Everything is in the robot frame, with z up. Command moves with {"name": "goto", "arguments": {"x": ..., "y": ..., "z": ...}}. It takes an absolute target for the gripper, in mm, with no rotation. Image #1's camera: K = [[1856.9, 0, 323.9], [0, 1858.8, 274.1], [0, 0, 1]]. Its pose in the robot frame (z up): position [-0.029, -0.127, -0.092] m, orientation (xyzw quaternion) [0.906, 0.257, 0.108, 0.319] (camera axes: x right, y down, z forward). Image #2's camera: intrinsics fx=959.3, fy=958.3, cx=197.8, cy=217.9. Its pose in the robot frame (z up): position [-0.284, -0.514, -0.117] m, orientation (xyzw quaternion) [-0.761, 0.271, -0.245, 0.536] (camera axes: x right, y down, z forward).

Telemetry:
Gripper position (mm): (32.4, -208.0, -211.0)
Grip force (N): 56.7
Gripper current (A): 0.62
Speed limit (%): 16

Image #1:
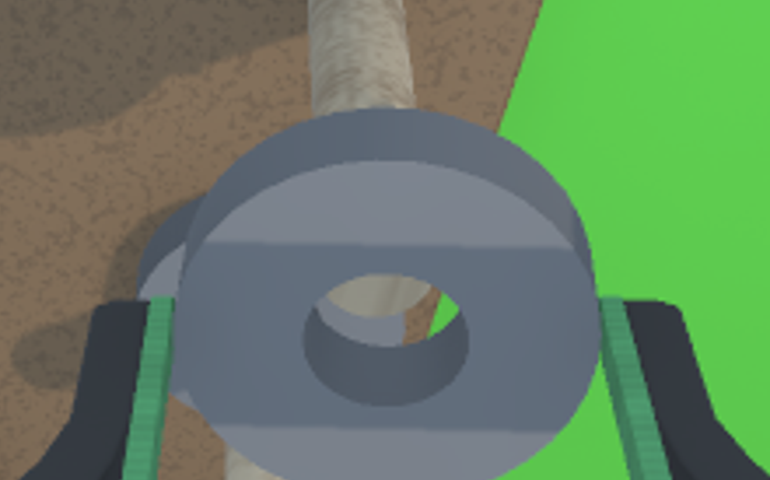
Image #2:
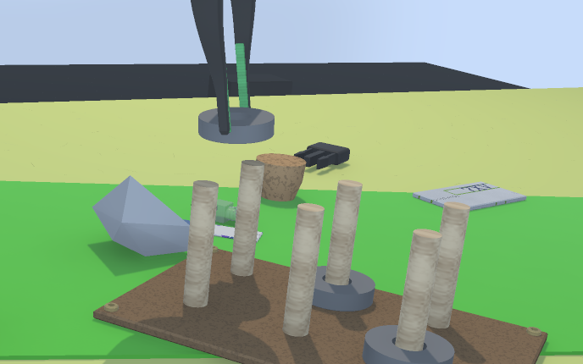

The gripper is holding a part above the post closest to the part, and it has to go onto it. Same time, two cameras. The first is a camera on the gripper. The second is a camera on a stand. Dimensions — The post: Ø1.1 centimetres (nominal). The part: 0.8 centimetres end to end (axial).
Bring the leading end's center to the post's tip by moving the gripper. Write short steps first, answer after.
Now at (32.4, -208.0, -211.0)
Move by (5.1, -7.9, -12.8)
x: 32.4 + 5.1 = 37.5
y: -208.0 - 7.9 = -215.9
z: -211.0 - 12.8 = -223.8
Answer: {"name": "goto", "arguments": {"x": 37.5, "y": -215.9, "z": -223.8}}
